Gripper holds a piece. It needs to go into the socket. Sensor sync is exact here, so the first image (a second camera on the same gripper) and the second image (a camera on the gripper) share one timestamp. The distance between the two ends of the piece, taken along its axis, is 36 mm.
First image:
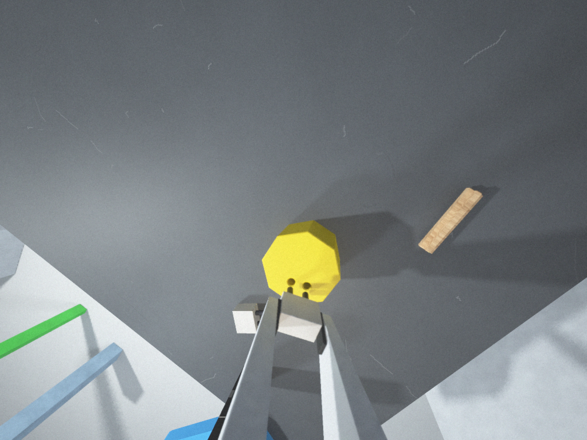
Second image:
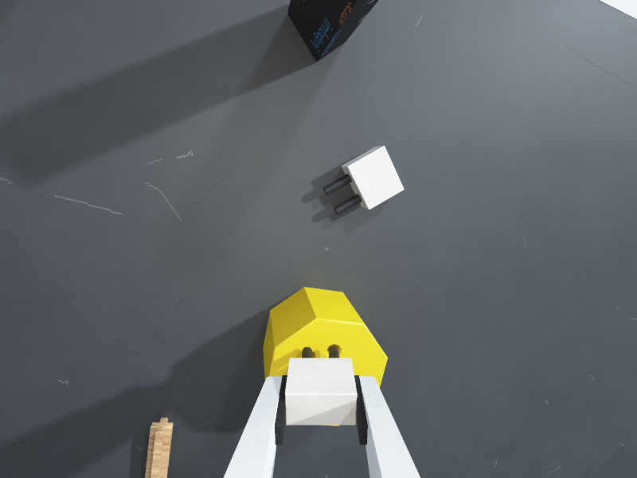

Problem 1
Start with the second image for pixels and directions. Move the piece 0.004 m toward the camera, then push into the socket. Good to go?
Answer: Not yet. That move goes the wrong way. Swing the piece's back end 11 degrees right, pivoting on its tip. Twist it 10 degrees counterclockwise, as seen from its back end. Move the piece 0.004 m away from the camera. Then guide it straight in.
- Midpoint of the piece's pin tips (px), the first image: (297, 291)
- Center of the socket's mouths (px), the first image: (299, 284)
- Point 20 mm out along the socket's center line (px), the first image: (293, 299)
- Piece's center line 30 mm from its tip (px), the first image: (297, 320)
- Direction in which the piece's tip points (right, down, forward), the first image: [0.00, -0.25, 0.97]
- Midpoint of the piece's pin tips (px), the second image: (320, 351)
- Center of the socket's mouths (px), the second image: (321, 354)
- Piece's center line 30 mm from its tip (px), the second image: (320, 397)
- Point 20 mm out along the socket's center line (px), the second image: (330, 381)
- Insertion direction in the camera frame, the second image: [-0.18, -0.22, 0.96]
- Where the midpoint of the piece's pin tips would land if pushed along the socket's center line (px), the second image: (318, 347)
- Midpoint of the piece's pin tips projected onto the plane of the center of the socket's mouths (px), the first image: (298, 289)
